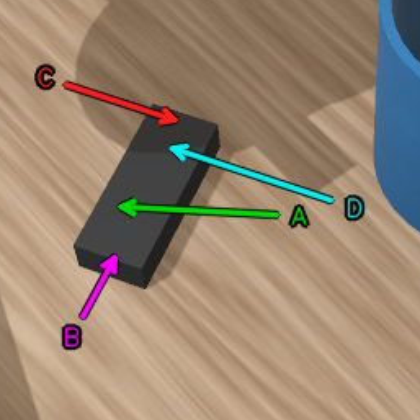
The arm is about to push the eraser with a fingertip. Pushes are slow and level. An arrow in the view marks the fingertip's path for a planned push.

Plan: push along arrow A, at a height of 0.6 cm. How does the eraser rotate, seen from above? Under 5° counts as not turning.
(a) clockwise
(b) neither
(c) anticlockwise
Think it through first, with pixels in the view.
The push goes from (276, 214) to (121, 206).
In the view, it goes mostly left.
The center of mass is at (149, 194).
The push's line passes below the center of mass.
Pushing left, below the center of mass, turns it clockwise.
Answer: a
